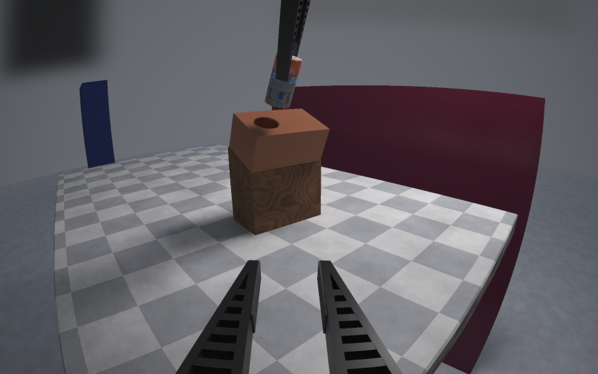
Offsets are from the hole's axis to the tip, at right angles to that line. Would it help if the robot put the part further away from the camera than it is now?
Yes

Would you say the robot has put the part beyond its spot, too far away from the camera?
No

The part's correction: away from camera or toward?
Away from the camera.

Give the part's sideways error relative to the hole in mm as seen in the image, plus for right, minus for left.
+8 mm
